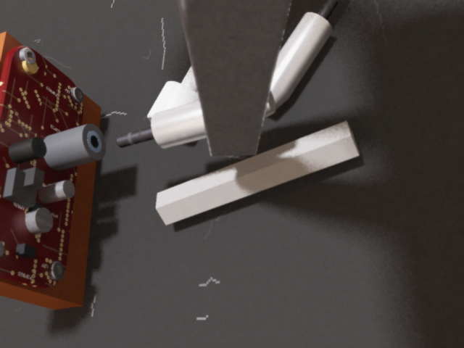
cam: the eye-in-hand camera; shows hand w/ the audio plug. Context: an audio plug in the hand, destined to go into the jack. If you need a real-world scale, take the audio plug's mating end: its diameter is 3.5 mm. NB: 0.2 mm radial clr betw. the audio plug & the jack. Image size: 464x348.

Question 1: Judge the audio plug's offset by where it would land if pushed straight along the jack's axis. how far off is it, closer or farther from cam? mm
closer, 5 mm
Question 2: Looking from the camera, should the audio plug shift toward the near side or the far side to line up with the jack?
Far side
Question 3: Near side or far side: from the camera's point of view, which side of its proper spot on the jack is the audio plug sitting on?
Near side
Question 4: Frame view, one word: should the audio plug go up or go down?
up
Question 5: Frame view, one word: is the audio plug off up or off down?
down
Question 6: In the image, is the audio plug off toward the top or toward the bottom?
Bottom
